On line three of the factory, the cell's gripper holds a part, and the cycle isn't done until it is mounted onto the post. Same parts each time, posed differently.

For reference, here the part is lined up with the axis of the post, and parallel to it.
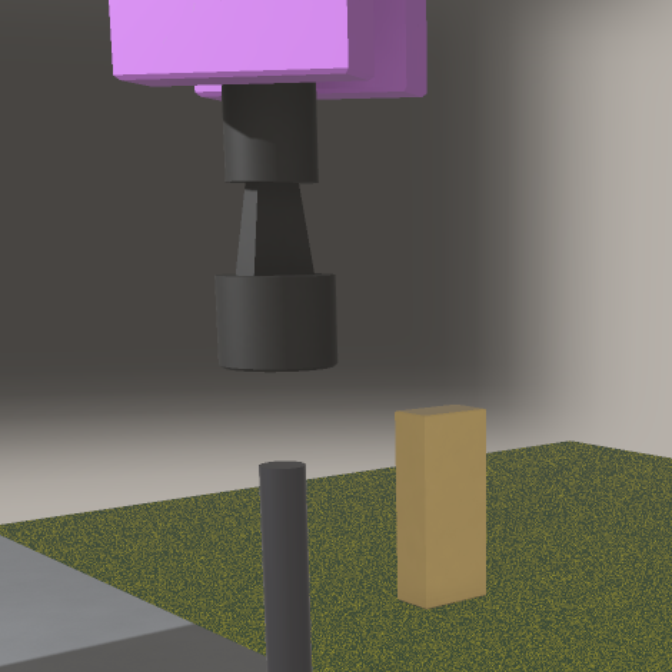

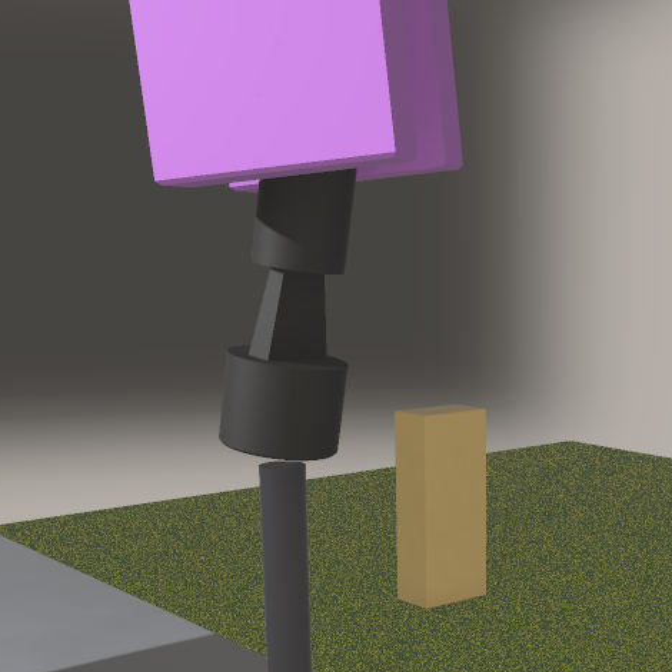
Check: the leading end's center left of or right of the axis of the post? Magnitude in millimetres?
0 mm
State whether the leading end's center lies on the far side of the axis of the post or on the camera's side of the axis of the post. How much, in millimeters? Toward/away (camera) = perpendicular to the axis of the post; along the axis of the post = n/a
camera's side, 2 mm
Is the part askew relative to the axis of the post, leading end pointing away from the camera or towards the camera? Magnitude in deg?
away, 4°
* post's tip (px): (282, 464)
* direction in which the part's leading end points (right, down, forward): [-0.15, 0.96, 0.25]
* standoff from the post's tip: 2 mm

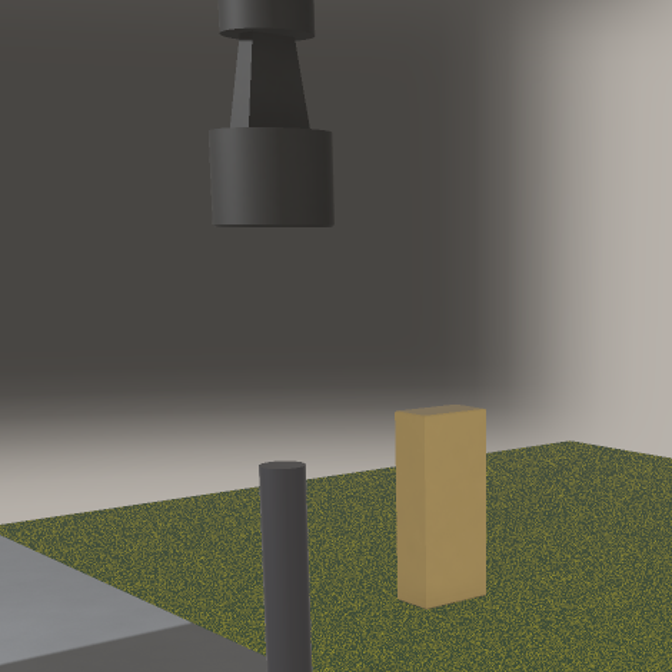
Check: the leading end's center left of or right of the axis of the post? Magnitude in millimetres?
0 mm
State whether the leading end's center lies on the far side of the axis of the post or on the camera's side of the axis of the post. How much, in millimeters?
0 mm
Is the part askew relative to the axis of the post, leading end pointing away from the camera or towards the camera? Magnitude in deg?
0°
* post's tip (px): (282, 464)
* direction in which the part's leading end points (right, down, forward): [0.00, 0.98, 0.22]
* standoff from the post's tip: 25 mm

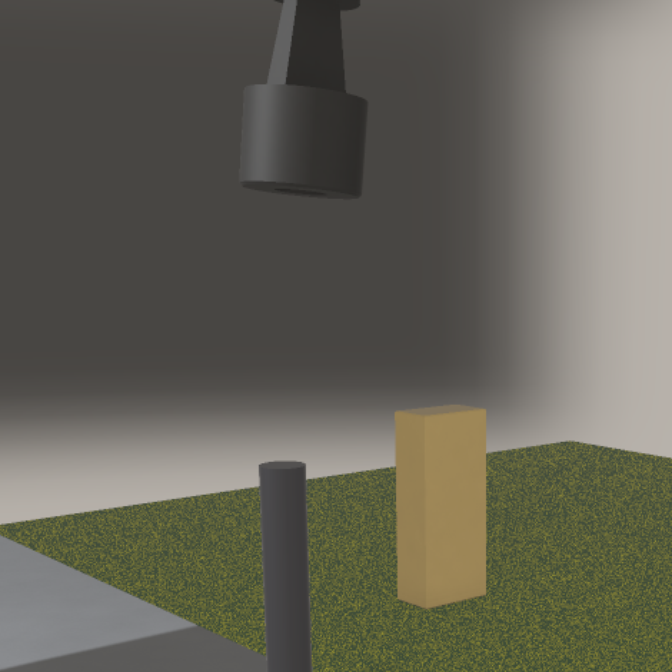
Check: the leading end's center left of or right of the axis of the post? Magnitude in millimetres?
right, 3 mm
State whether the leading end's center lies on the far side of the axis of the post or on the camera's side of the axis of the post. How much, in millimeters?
camera's side, 1 mm
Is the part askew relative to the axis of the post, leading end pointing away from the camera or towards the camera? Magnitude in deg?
towards, 3°
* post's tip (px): (282, 464)
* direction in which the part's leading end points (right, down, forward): [-0.09, 0.98, 0.15]
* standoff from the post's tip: 29 mm

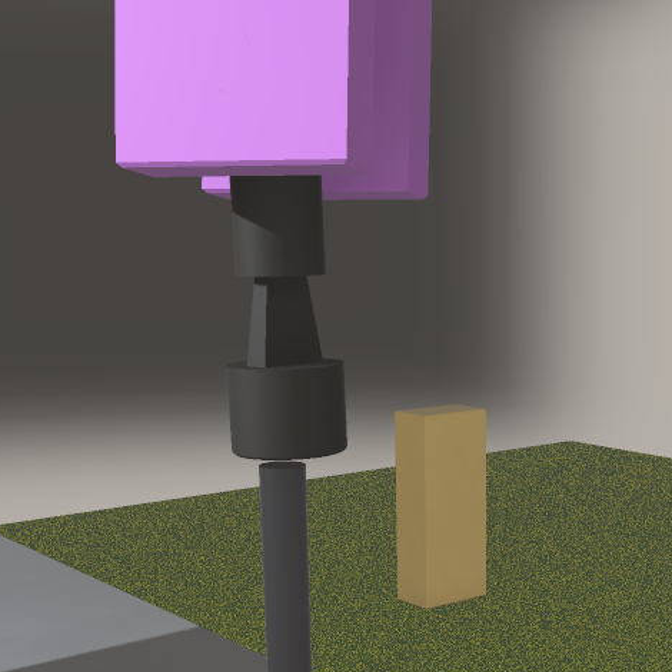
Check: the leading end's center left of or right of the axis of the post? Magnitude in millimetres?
right, 1 mm
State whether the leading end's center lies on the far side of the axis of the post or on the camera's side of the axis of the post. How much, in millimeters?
far side, 2 mm
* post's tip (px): (282, 464)
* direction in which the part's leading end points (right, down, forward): [0.02, 0.98, 0.22]
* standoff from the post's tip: 1 mm

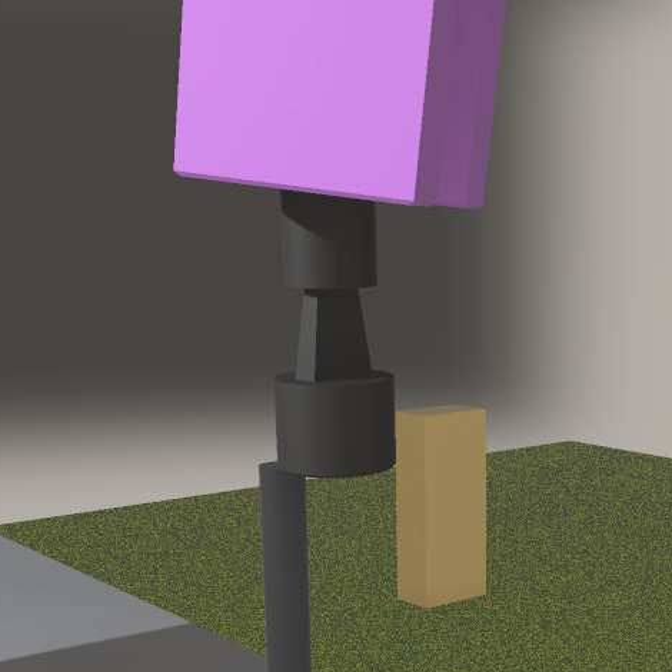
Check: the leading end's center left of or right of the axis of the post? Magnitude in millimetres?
right, 6 mm
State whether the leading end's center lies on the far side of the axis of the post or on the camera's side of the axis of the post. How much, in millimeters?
camera's side, 3 mm
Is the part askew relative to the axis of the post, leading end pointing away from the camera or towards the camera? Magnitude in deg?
away, 2°
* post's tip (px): (282, 464)
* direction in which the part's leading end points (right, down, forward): [0.00, 0.97, 0.25]
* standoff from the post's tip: 0 mm

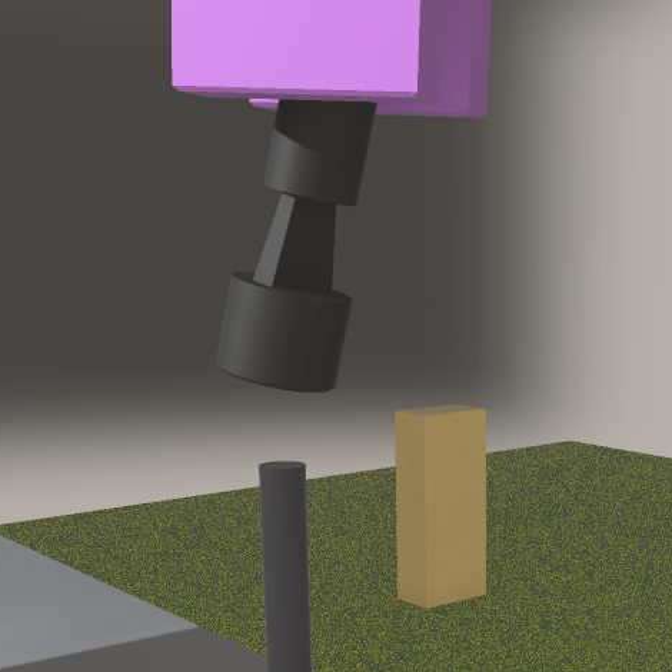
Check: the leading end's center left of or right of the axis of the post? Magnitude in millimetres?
0 mm
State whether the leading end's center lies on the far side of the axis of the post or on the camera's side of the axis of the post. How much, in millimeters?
camera's side, 2 mm
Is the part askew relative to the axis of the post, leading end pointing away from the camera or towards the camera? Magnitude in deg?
away, 5°
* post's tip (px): (282, 464)
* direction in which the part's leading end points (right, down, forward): [-0.23, 0.94, 0.26]
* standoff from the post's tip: 10 mm

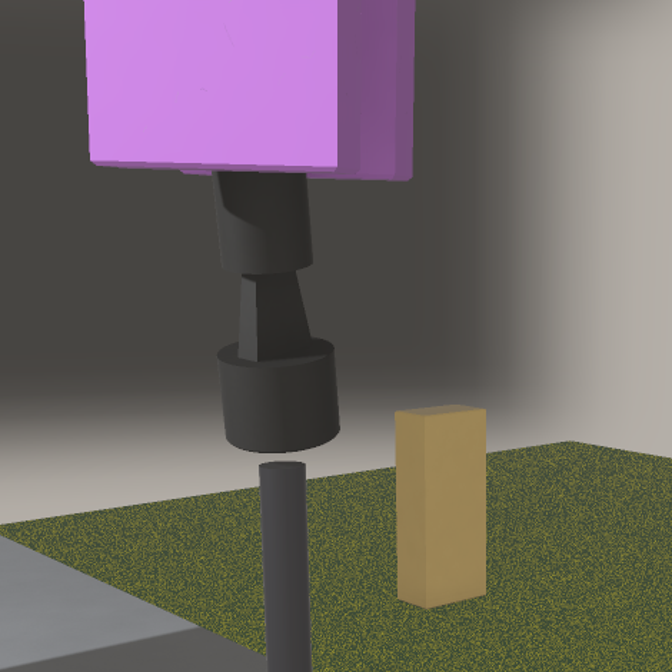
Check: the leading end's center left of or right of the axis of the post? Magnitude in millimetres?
0 mm
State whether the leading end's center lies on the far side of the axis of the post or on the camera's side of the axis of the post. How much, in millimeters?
far side, 4 mm
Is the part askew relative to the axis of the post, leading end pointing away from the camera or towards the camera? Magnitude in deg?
away, 10°
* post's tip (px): (282, 464)
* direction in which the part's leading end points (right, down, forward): [0.02, 0.92, 0.40]
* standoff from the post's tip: 3 mm
